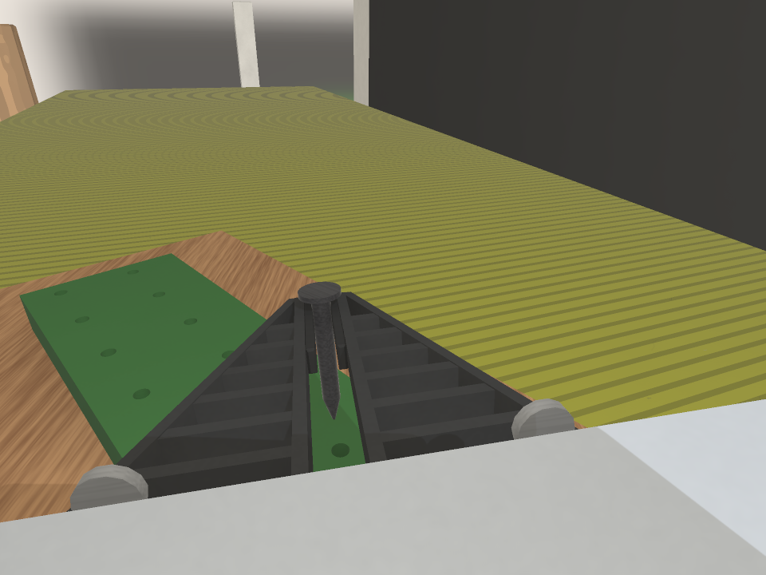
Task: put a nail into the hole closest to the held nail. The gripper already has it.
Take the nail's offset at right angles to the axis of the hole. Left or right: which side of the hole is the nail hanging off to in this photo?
left
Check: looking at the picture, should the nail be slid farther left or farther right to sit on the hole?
Farther right
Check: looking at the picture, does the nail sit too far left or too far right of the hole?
Too far left
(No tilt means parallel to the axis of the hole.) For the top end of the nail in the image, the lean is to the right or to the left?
left
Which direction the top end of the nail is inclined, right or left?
It is inclined to the left.
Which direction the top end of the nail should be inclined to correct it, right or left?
It should be inclined to the right.
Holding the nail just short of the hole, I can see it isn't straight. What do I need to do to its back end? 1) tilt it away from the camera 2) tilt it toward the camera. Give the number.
2
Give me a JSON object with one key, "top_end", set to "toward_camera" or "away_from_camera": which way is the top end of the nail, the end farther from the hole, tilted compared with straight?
{"top_end": "away_from_camera"}
